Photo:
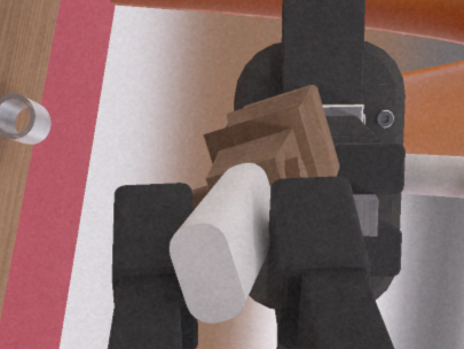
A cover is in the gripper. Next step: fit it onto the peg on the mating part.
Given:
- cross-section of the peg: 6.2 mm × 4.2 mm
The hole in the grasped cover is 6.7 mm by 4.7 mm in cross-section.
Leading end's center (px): (290, 138)
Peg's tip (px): (365, 218)
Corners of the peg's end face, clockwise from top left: (353, 200), (378, 200), (377, 236), (352, 236)
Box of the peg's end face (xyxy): [352, 200, 378, 236]
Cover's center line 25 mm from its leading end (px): (273, 166)
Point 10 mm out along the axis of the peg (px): (367, 223)
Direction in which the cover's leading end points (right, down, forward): [0.26, -0.34, 0.91]

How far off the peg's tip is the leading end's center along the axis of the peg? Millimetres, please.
Unclear from nearly end-on: about 0 to 9 mm. A look from the side would help.
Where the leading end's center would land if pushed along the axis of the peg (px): (291, 138)
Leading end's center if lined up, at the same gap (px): (365, 219)

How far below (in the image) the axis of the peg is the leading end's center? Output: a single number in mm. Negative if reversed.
-14

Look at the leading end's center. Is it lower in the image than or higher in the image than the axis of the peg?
Higher

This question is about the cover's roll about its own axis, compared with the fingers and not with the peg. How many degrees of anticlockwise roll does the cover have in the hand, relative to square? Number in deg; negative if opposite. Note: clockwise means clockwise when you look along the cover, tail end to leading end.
+17

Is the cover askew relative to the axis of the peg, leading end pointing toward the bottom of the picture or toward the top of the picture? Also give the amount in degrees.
Up, 9°

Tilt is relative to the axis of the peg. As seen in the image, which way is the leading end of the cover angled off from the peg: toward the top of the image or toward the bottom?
top

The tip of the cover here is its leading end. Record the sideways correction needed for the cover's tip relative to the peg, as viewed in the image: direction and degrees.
Left, 3°

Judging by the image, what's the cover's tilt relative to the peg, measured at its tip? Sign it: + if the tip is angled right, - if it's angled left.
3°

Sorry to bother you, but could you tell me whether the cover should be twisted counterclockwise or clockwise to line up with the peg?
Clockwise

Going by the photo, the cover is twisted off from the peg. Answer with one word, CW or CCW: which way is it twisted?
CCW

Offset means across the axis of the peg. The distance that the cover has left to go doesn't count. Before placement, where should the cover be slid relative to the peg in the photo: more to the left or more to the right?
It should be slid more to the right.

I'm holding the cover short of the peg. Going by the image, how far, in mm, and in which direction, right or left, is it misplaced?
13 mm, left
